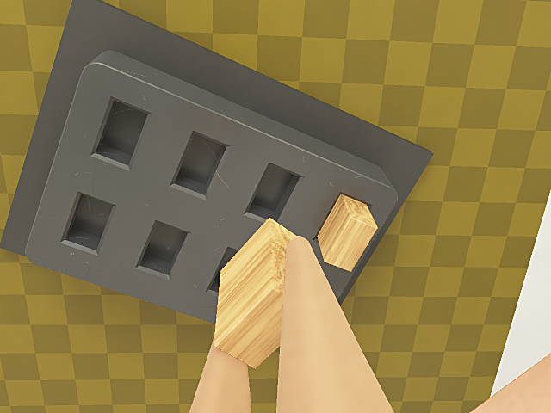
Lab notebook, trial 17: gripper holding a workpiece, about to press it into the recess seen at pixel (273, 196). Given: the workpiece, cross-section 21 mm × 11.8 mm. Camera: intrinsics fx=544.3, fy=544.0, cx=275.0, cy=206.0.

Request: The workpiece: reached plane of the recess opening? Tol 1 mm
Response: No
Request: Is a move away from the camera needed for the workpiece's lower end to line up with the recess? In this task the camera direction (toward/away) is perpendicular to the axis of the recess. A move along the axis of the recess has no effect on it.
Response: Yes
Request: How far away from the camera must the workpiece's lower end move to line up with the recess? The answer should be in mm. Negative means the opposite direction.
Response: 15
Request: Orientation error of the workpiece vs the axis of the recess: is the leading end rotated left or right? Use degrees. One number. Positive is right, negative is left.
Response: 2
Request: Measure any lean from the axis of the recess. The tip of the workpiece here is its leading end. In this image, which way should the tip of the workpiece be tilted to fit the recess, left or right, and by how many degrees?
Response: Left, 2 degrees
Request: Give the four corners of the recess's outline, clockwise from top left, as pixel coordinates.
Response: [270, 166], [300, 178], [276, 224], [247, 213]
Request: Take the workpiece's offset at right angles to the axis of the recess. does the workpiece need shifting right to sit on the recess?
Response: yes
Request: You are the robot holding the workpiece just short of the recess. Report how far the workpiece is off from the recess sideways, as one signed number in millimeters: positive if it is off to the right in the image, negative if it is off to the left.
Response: -6 mm
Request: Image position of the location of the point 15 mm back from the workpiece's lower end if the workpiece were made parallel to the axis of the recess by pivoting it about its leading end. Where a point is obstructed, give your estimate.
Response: [264, 287]
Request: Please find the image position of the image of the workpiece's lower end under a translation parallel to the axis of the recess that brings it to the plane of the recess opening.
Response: [254, 162]
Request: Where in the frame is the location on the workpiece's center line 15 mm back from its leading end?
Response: [262, 290]
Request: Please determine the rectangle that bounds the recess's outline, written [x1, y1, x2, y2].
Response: [247, 166, 300, 224]
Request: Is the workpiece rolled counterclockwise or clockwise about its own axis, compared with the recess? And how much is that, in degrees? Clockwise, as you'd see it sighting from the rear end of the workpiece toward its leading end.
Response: Clockwise, 14°
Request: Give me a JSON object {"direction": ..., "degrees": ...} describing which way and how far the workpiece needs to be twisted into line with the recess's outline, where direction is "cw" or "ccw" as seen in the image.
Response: {"direction": "ccw", "degrees": 14}
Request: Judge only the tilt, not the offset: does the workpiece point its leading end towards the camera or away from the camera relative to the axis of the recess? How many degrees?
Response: Towards, 3°
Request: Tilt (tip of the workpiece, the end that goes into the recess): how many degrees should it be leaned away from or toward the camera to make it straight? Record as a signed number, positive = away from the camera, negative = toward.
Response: 3°
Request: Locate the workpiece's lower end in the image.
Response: [262, 255]
